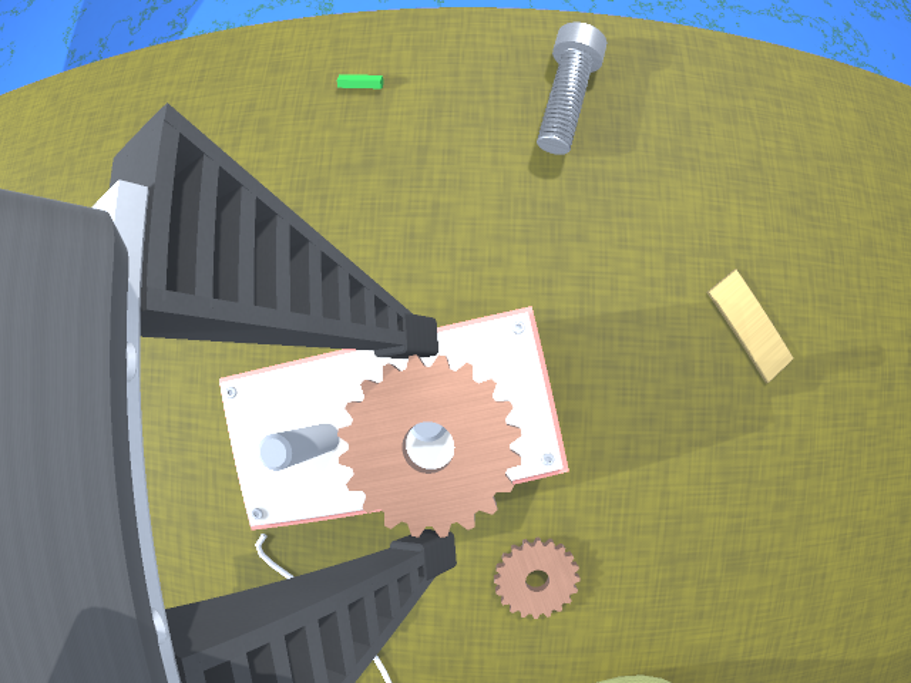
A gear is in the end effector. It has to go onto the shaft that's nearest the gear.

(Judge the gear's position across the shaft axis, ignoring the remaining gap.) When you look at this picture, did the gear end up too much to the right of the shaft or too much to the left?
right
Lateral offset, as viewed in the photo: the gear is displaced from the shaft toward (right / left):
Right
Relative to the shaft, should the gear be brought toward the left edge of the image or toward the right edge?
It should be brought toward the left edge.
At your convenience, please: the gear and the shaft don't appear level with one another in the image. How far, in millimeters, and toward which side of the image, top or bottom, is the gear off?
Toward the bottom, 4.7 mm
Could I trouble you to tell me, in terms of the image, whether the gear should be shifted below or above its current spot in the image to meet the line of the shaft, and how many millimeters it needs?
Above, 4.7 mm
